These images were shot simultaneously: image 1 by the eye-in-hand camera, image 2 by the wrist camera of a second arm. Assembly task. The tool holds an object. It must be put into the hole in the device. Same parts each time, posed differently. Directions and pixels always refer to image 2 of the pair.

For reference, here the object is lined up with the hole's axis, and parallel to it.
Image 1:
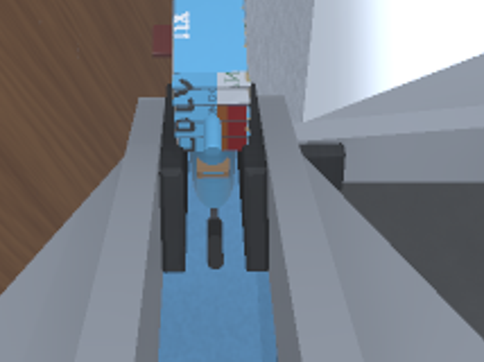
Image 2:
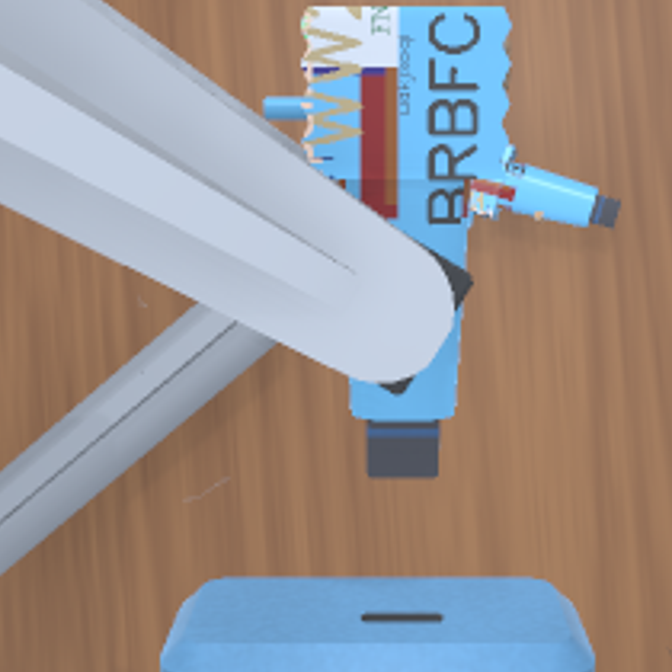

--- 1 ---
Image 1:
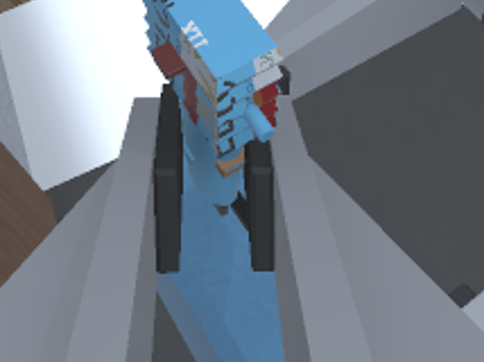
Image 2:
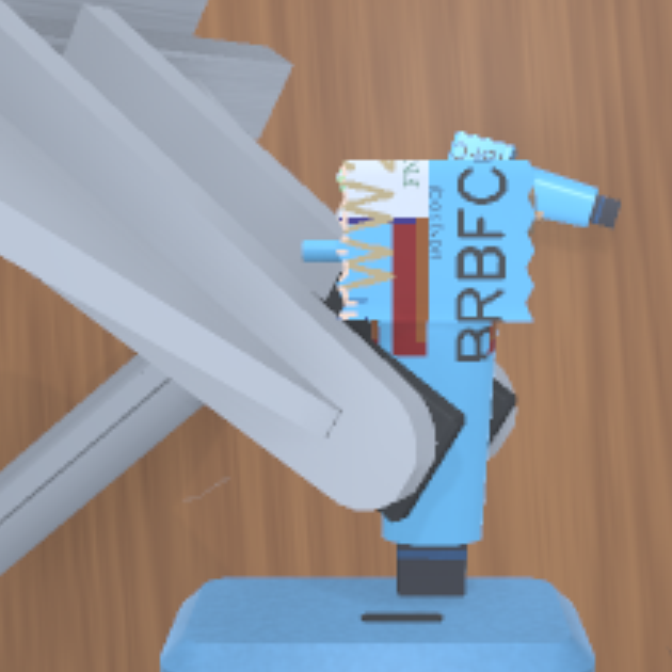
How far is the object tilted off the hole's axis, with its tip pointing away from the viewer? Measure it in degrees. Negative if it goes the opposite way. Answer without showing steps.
-1

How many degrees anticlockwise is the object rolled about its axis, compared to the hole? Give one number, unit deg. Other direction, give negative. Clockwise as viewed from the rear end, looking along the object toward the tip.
-2

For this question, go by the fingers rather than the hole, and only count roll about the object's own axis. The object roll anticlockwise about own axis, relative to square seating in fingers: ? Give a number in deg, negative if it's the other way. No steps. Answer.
30
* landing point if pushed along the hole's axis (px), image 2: (431, 606)
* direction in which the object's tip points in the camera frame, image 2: [0.00, 0.99, 0.17]

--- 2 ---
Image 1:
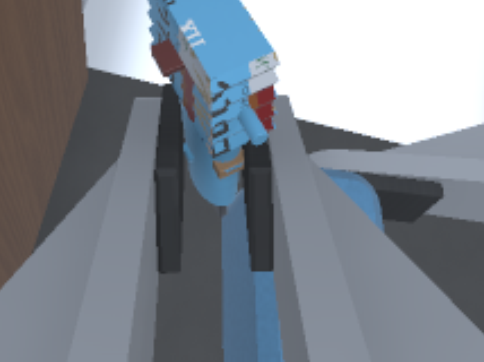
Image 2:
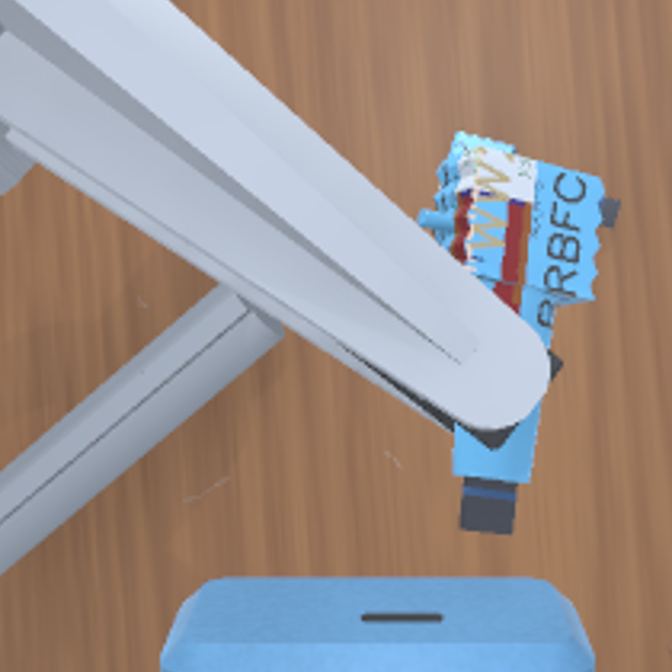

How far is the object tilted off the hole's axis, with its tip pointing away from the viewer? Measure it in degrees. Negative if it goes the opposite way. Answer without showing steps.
-18

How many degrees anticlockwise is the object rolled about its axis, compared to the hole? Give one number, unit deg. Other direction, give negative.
26

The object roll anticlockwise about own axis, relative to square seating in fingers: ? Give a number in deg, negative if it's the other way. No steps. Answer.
26
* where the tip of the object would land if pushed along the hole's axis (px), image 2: (485, 547)
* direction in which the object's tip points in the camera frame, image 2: [-0.11, 0.99, -0.12]

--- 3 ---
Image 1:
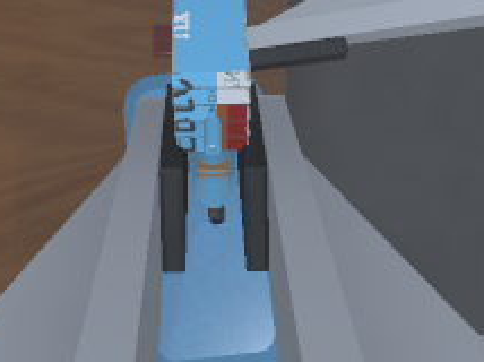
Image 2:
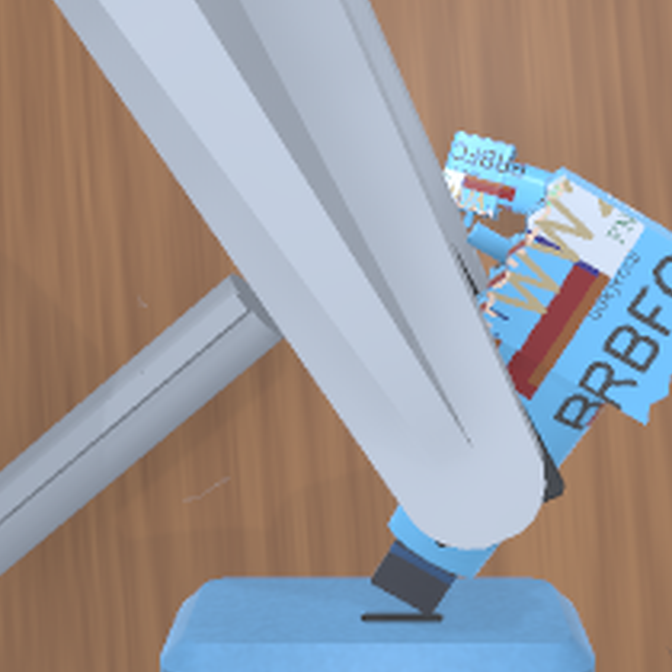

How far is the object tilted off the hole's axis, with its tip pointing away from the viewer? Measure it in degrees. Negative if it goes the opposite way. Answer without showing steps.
8

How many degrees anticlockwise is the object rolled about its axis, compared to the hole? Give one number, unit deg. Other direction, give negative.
-4

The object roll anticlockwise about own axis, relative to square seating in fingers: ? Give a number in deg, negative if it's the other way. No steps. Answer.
0
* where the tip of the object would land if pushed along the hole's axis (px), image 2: (400, 617)
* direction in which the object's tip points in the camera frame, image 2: [-0.49, 0.82, 0.30]

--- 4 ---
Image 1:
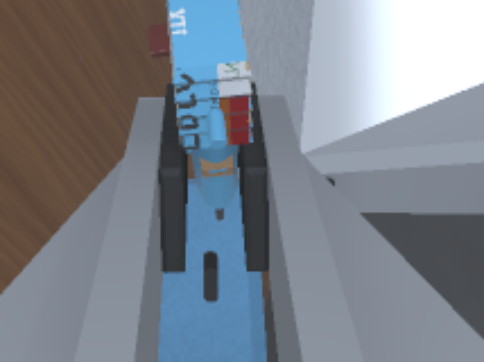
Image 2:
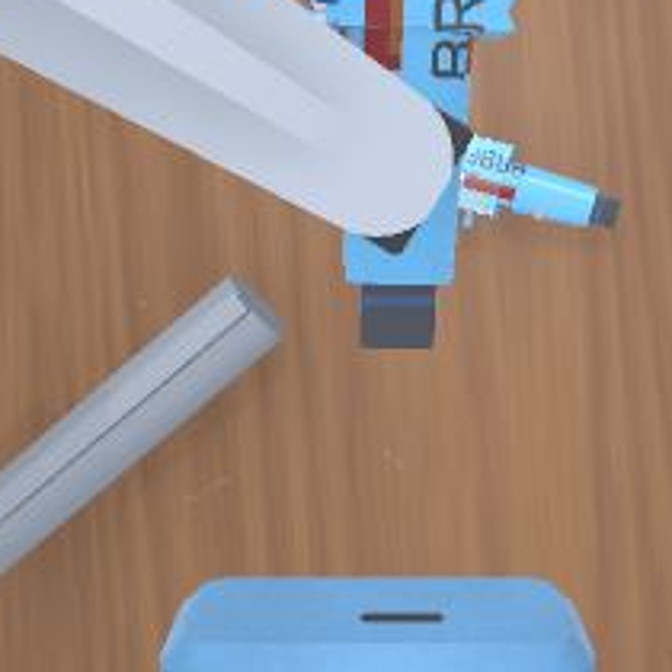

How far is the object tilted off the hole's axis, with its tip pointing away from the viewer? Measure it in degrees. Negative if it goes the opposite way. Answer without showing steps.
-2

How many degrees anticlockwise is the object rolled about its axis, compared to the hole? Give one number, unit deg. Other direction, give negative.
5

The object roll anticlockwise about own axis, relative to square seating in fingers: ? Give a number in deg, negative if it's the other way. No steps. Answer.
5
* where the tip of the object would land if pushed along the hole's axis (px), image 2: (396, 623)
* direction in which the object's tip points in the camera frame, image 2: [-0.02, 0.99, 0.16]

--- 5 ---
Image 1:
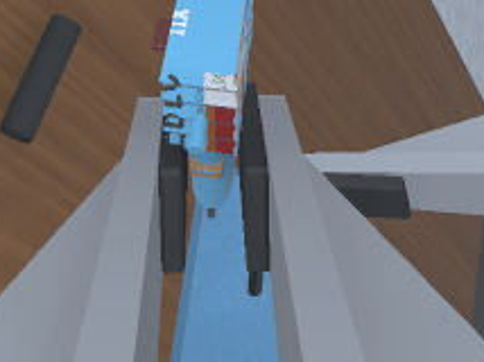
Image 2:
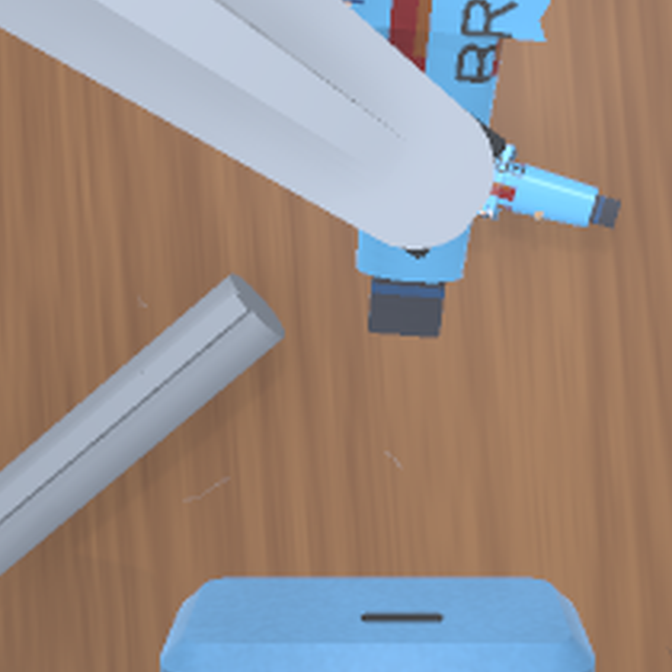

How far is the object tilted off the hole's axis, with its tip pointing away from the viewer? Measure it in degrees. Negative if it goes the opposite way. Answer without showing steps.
10

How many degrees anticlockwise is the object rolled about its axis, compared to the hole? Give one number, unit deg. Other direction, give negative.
1

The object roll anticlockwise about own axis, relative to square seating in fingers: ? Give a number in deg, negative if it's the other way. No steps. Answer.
-9
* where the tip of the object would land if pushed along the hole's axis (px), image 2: (402, 612)
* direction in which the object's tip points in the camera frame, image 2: [-0.09, 0.93, 0.37]
